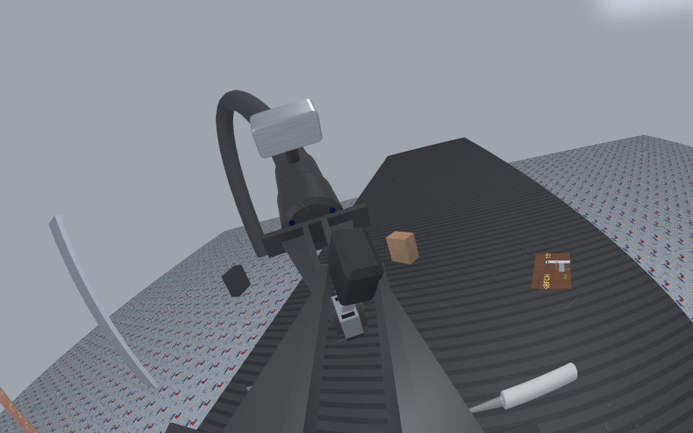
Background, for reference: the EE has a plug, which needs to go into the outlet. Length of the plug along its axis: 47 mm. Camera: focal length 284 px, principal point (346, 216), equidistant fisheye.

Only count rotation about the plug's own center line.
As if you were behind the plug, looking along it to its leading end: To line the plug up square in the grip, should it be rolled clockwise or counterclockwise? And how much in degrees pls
17 degrees clockwise
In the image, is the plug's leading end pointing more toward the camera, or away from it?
Away
